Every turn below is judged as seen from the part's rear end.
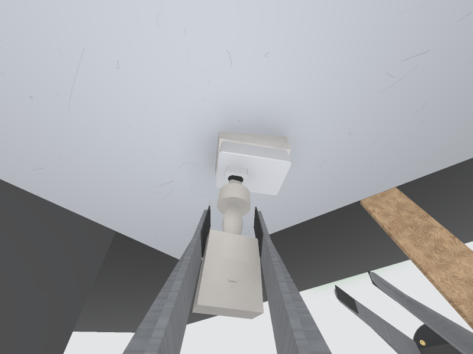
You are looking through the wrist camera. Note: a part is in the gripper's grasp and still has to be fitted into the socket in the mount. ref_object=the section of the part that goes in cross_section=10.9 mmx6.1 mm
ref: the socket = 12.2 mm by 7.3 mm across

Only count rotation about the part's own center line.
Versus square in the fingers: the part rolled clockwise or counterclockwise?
clockwise
